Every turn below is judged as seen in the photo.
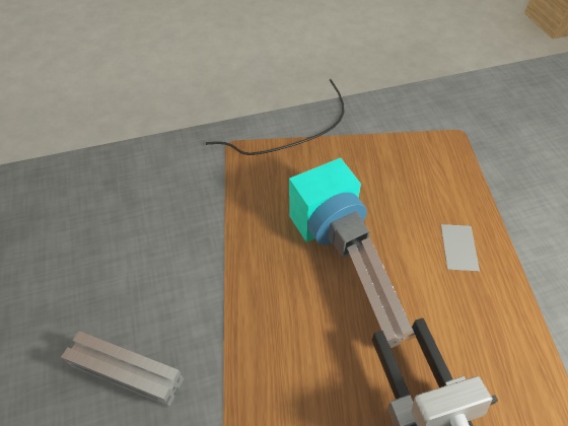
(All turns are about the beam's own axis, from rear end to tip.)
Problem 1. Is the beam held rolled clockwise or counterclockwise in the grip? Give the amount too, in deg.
counterclockwise, 21°

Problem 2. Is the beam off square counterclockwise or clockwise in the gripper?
counterclockwise
